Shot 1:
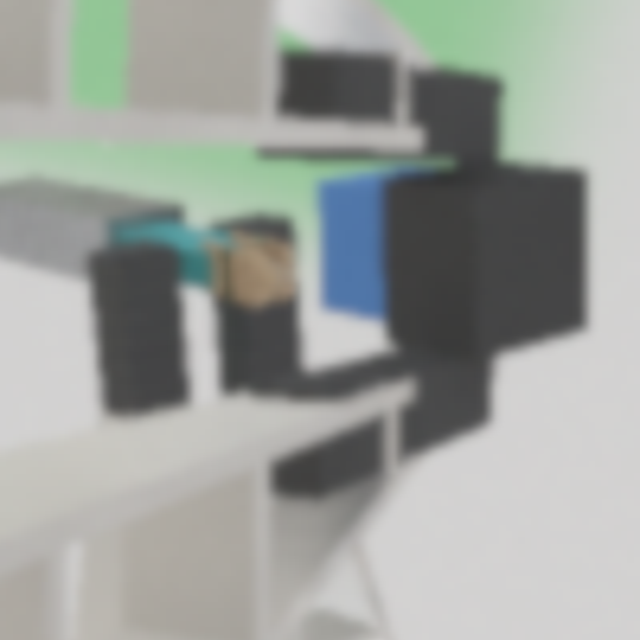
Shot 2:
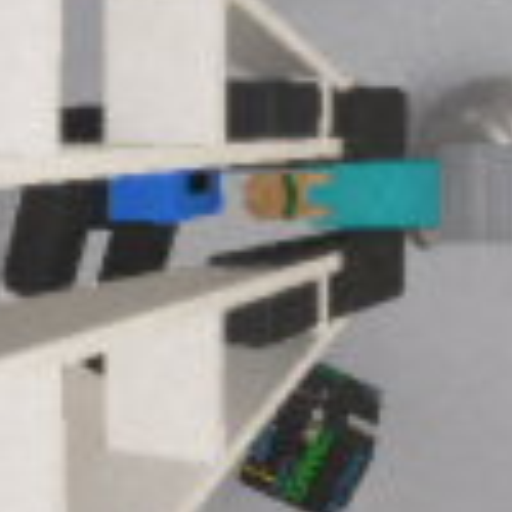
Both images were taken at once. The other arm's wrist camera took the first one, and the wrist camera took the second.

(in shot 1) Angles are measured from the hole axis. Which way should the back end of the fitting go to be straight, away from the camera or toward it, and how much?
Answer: Toward the camera, 3 degrees.

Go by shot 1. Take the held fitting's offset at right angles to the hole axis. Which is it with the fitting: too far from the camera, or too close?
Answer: Too close to the camera, 1.6 mm.

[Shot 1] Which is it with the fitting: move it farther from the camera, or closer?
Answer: Move it farther from the camera, 1.6 mm.

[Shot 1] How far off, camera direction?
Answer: 1.6 mm too close to the camera.

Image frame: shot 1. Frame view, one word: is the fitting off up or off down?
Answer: down
